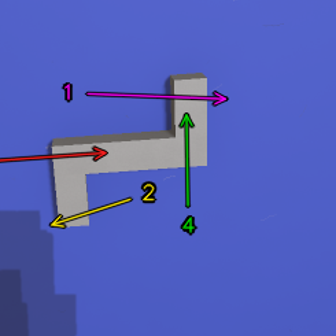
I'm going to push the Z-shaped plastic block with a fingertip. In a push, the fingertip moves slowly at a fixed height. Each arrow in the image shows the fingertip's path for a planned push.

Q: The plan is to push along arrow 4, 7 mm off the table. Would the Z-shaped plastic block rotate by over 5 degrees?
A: Yes.
